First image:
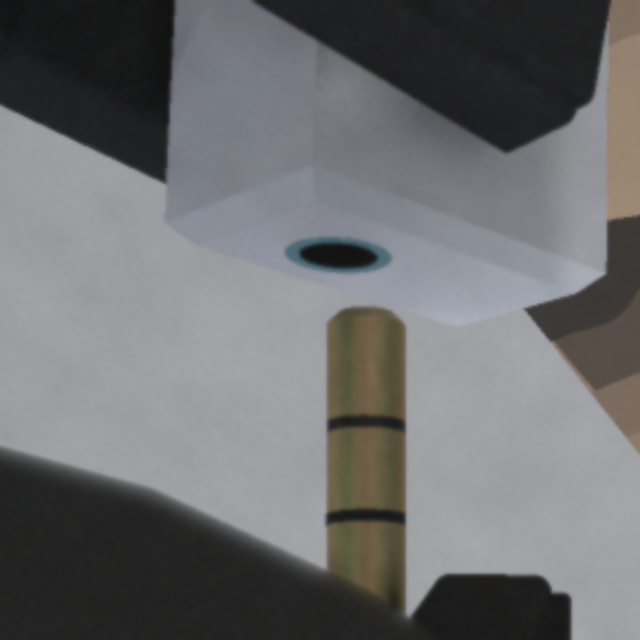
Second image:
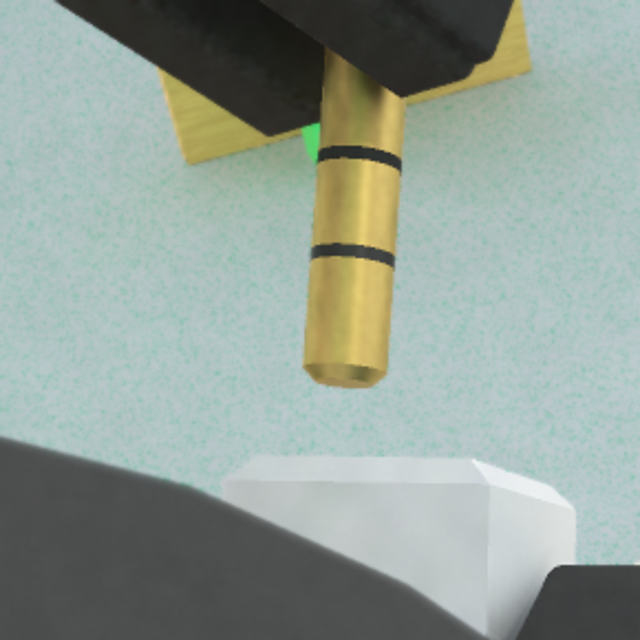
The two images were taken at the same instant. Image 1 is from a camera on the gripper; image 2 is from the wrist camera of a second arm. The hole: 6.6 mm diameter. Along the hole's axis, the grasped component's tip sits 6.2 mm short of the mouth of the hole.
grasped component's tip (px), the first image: (366,313)
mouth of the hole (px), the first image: (338,255)
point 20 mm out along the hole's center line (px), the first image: (330,488)
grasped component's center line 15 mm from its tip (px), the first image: (366,495)
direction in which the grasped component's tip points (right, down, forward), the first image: [-0.02, -0.99, 0.12]
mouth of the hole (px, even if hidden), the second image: (406,466)
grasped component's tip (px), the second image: (344,383)
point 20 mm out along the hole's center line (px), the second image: (413,205)
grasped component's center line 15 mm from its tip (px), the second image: (357,189)
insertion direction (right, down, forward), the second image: [-0.02, 1.00, -0.03]
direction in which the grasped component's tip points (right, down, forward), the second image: [-0.05, 0.99, -0.09]
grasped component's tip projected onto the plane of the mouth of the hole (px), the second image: (341,465)
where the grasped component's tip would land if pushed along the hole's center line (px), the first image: (368,240)
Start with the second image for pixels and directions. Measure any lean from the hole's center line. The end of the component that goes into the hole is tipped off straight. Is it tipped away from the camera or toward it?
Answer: toward
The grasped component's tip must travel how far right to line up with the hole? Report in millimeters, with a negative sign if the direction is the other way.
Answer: 4.8
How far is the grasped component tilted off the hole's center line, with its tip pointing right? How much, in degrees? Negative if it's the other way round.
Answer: -2.4
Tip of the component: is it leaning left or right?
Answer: Left.
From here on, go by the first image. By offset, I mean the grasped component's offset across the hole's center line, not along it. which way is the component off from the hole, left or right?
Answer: right
